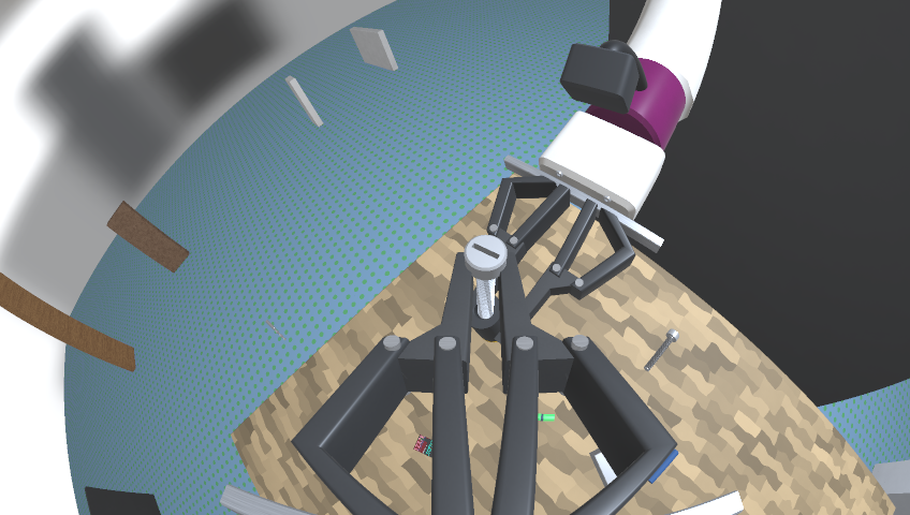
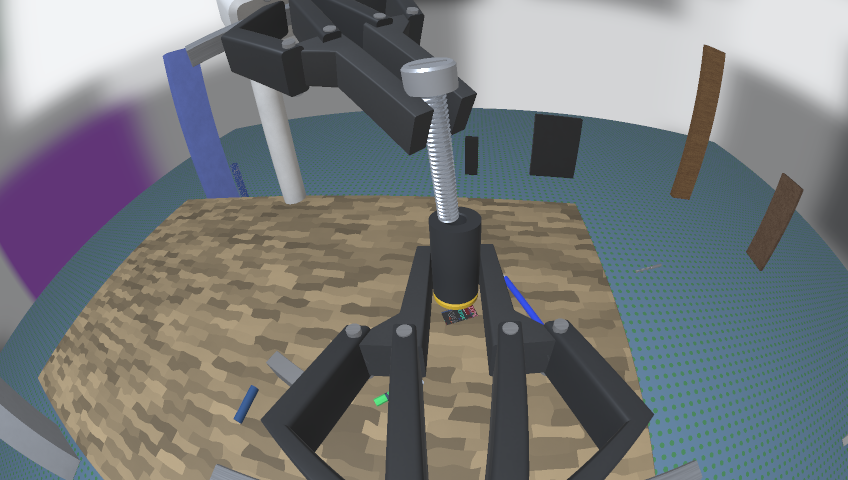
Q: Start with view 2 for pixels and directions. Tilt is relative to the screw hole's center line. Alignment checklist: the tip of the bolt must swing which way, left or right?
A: left
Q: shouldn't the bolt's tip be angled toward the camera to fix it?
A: yes
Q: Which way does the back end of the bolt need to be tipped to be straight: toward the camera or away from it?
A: The back end needs to be tipped away from the camera.
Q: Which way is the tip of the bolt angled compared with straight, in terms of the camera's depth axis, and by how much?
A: Away from the camera, 11°
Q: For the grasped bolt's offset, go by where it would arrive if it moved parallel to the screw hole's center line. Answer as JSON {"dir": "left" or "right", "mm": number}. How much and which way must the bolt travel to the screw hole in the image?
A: {"dir": "right", "mm": 2.4}
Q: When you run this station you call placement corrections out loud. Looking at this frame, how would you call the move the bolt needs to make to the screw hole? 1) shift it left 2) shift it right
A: 2
